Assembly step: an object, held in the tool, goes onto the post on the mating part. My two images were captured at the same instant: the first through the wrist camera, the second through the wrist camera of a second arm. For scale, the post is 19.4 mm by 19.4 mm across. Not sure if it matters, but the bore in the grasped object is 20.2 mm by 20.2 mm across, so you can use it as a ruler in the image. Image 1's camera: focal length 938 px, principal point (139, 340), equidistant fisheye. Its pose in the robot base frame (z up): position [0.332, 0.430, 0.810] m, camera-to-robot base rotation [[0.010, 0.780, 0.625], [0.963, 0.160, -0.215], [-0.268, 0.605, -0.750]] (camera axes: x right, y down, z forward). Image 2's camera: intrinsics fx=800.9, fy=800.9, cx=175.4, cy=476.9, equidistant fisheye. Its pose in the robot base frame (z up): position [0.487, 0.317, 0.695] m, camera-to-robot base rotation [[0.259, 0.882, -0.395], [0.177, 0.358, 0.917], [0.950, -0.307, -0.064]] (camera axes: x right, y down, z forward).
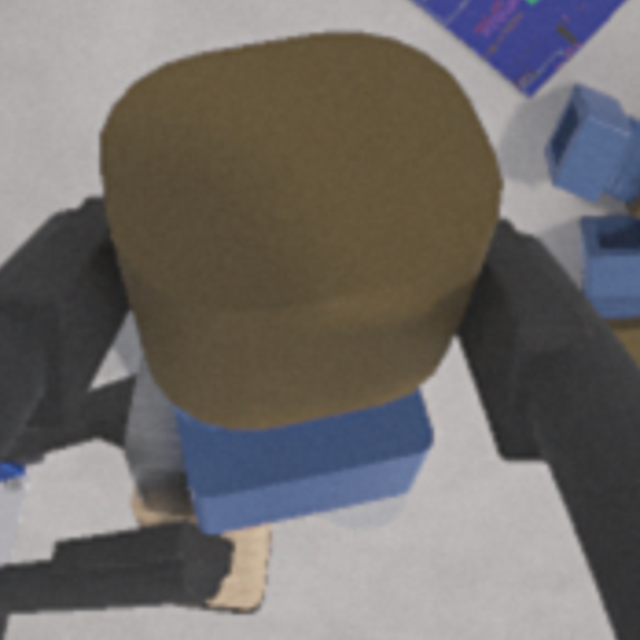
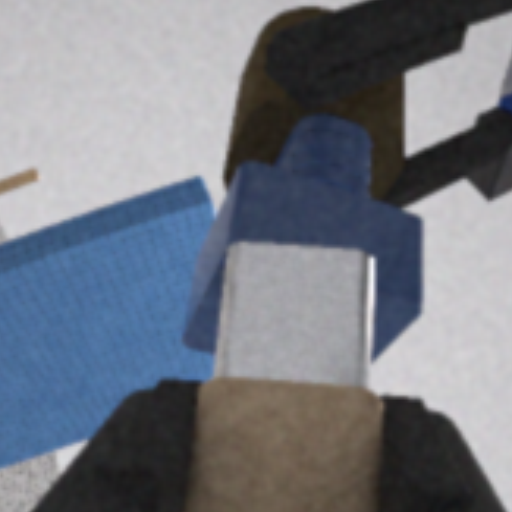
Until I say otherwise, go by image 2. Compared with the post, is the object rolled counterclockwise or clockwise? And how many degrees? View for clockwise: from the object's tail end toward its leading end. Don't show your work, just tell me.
counterclockwise, 19°

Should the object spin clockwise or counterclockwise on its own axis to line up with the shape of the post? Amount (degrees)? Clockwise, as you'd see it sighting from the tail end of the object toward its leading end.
clockwise, 19°

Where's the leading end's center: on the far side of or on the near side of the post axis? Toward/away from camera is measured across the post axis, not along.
far side

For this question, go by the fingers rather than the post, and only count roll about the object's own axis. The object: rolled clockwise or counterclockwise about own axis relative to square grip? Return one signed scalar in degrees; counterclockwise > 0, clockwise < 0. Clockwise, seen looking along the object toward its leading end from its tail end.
16

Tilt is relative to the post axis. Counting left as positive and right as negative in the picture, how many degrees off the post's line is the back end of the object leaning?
-2°

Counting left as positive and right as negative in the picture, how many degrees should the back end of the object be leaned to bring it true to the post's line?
2°

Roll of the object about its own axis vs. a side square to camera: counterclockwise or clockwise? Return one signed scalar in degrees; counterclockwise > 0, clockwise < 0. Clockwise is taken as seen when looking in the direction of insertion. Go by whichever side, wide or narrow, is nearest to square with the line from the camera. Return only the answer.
17
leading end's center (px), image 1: (286, 415)
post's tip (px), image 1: (197, 409)
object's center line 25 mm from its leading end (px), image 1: (291, 335)
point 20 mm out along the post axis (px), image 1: (188, 342)
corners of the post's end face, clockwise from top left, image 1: (142, 345), (271, 357), (256, 478), (120, 463)
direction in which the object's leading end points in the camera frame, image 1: [0.12, 0.45, 0.88]
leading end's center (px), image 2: (294, 328)
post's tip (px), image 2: (298, 287)
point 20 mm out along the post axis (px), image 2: (303, 182)
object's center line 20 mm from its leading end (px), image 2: (305, 228)
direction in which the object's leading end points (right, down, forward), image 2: [-0.16, 0.93, -0.34]
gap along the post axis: 0.9 mm
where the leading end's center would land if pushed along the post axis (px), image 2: (294, 333)
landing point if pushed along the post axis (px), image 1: (286, 418)

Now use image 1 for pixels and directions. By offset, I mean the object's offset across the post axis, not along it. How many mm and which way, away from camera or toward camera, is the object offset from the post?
1.8 mm toward the camera.

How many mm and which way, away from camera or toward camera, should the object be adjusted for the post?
1.8 mm away from the camera.

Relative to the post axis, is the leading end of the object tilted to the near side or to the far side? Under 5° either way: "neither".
neither
